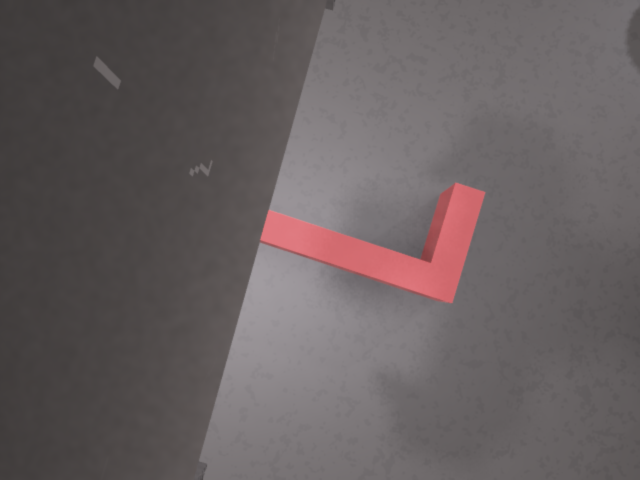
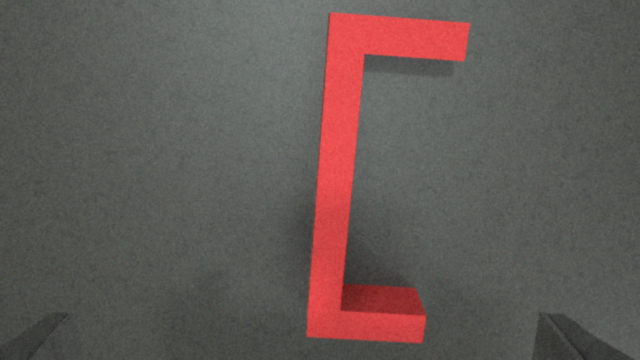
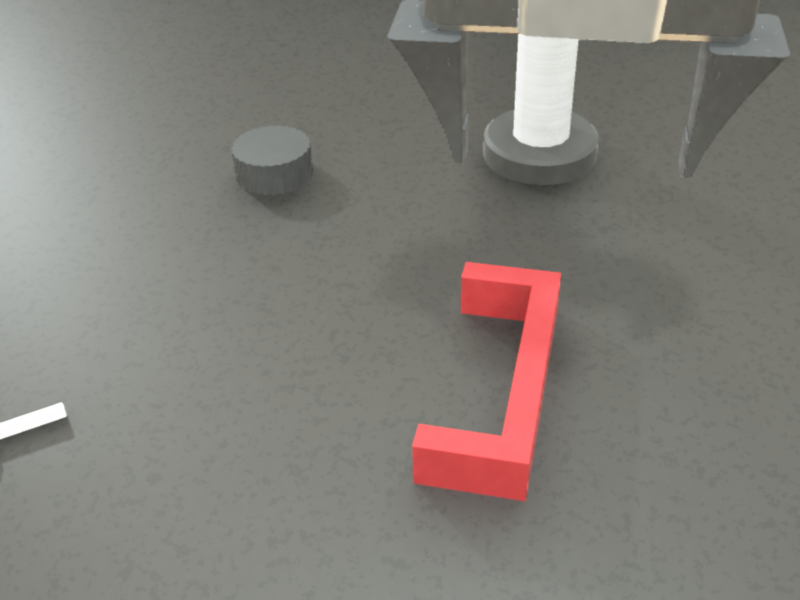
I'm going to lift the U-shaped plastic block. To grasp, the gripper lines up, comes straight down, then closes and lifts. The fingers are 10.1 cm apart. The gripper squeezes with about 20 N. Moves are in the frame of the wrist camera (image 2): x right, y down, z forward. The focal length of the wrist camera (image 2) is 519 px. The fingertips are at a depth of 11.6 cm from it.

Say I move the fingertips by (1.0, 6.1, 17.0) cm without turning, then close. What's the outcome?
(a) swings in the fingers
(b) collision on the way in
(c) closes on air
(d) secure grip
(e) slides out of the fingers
c

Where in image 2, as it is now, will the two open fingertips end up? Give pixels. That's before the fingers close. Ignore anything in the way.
(241, 356) and (425, 356)

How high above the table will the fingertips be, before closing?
2.0 cm

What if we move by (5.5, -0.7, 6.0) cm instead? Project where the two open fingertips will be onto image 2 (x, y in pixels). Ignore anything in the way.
(327, 263) and (625, 264)
